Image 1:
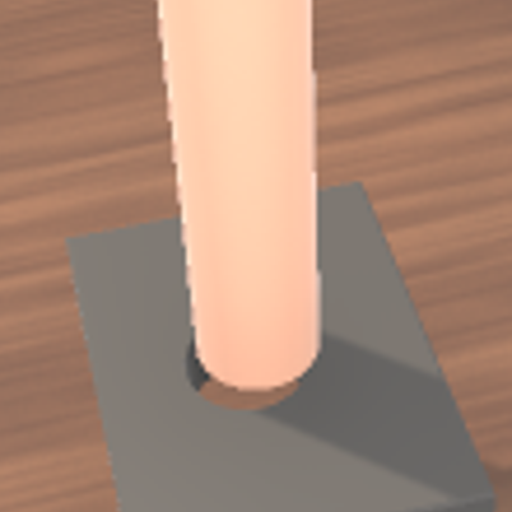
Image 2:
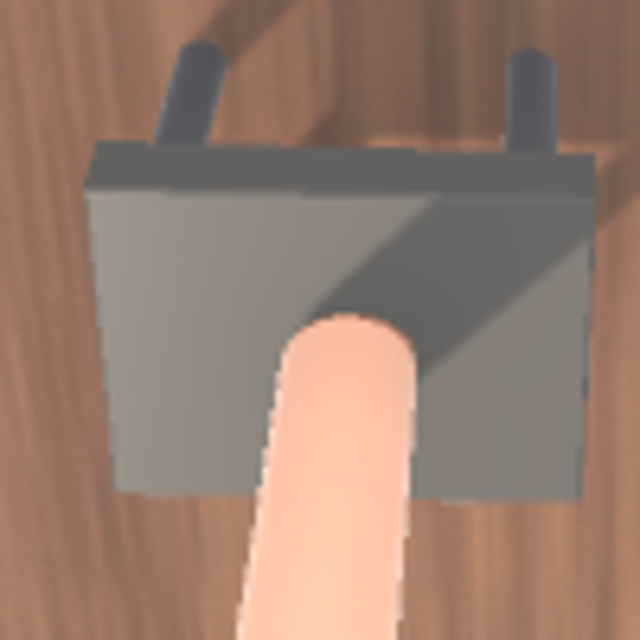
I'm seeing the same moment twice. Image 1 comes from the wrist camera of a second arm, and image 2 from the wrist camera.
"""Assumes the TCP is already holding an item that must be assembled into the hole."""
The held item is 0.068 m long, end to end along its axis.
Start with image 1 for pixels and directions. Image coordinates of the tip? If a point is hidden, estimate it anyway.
(258, 348)

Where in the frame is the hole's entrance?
(246, 360)

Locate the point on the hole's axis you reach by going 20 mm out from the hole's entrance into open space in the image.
(234, 213)

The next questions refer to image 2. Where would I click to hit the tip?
(349, 367)

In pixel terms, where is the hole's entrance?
(351, 369)

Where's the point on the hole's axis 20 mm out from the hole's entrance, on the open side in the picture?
(334, 511)

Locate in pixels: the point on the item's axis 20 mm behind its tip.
(332, 510)

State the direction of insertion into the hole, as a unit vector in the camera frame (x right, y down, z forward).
[0.00, -0.56, 0.83]

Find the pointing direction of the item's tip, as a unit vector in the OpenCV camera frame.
[0.00, -0.56, 0.83]

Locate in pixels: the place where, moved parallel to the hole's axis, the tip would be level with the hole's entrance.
(350, 357)

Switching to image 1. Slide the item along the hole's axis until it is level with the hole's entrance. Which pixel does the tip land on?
(258, 358)

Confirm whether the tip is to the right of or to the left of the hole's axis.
right

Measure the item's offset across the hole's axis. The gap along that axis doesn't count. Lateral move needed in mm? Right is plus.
-1.2 mm
